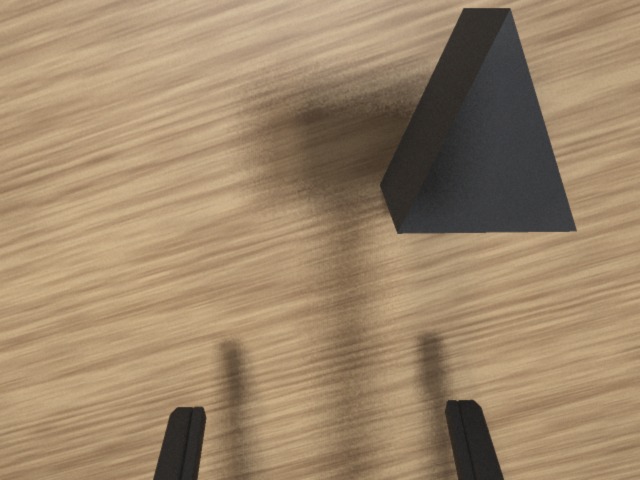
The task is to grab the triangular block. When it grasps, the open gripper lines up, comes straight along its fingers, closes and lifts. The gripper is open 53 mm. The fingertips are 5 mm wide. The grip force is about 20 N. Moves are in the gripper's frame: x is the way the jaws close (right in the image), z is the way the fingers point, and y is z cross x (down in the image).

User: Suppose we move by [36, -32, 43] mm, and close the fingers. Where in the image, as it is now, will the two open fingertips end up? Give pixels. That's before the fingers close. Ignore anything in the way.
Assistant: [360, 176] and [582, 170]

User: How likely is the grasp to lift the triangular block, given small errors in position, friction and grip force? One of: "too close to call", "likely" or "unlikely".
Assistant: likely
